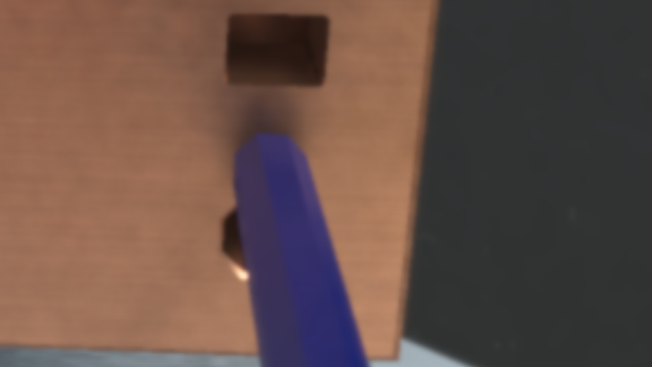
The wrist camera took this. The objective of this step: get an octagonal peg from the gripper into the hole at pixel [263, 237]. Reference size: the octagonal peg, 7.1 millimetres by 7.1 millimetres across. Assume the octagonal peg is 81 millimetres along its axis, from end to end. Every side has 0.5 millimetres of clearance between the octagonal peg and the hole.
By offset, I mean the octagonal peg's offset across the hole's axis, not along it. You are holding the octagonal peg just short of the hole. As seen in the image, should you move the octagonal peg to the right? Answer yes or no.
No
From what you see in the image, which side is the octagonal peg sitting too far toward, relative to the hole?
The right
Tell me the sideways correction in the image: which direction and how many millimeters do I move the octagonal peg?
Left, 2.0 mm
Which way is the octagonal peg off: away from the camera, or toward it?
toward
